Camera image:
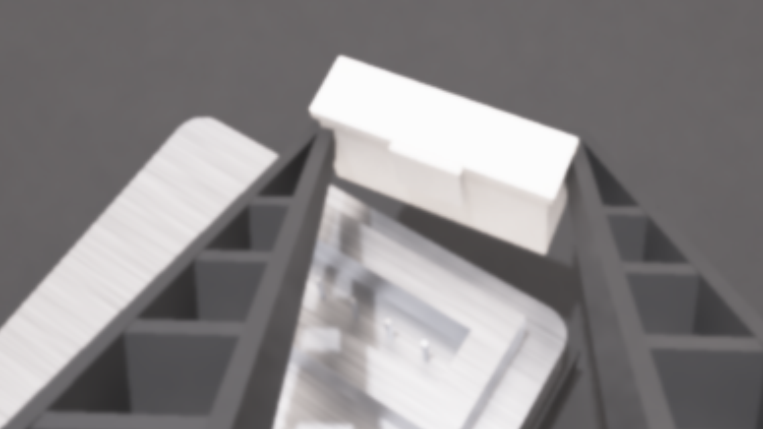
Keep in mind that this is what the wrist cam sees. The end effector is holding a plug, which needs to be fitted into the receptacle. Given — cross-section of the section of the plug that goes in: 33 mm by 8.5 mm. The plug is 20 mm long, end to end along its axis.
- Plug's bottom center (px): (450, 190)
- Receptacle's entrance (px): (351, 295)
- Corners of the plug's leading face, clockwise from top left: (362, 130), (565, 204), (544, 255), (338, 176)
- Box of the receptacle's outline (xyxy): [235, 213, 472, 387]
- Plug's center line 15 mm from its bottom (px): (443, 142)
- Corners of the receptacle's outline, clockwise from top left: (275, 213), (472, 329), (436, 387), (235, 263)
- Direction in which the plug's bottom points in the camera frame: [0.07, 0.54, 0.84]
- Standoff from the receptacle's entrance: 1 mm
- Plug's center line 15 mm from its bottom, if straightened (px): (447, 137)

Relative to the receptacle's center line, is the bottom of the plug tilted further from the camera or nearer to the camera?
Further

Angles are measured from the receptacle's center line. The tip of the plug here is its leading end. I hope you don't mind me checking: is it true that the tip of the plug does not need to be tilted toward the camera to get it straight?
No

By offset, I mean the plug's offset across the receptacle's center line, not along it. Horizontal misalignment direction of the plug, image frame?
right

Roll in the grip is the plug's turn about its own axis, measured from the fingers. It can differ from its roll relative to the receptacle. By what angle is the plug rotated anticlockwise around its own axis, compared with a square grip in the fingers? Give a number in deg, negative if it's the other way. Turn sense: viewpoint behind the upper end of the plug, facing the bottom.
-22

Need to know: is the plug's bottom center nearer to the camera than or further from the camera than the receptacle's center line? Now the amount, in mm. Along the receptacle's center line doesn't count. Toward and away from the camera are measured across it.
14 mm further

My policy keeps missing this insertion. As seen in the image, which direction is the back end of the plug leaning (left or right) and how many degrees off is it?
Left, 3 degrees

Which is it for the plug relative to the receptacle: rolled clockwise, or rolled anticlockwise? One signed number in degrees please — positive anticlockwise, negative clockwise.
8

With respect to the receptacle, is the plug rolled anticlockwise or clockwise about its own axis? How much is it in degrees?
8° anticlockwise
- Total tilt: 4°
